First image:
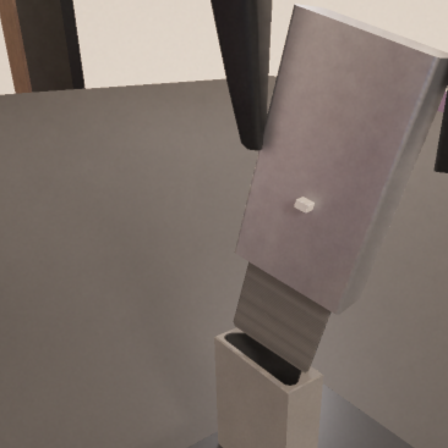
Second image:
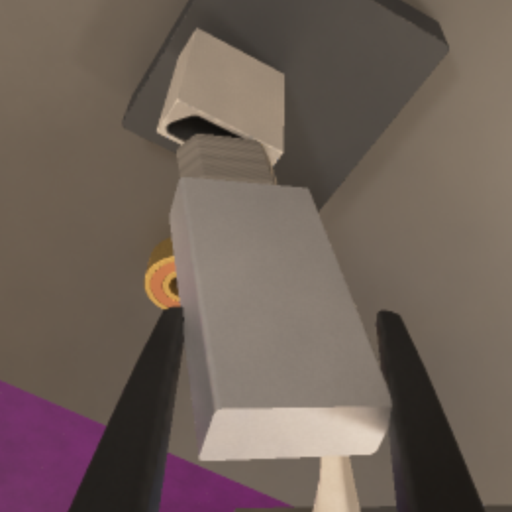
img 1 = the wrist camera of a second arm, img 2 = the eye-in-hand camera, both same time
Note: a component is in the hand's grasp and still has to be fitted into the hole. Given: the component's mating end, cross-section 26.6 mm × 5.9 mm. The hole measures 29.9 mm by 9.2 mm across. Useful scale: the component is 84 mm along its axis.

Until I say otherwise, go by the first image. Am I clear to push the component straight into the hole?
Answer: No. Swing the component's back end 12.8 deg left and 4.8 deg away from the camera, pivoting on its tip. Twist it 15.0 deg clockwise, as seen from its back end. Move the component 2.1 mm left. Then push it straight in.
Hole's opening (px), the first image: (266, 354)
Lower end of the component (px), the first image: (274, 344)
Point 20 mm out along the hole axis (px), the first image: (267, 292)
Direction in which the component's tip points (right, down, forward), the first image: [-0.25, 0.80, 0.54]
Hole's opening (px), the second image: (220, 143)
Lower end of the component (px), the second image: (225, 145)
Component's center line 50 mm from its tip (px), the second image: (261, 283)
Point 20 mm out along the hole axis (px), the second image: (212, 189)
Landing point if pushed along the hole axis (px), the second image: (226, 139)
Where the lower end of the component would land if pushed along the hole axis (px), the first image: (273, 352)
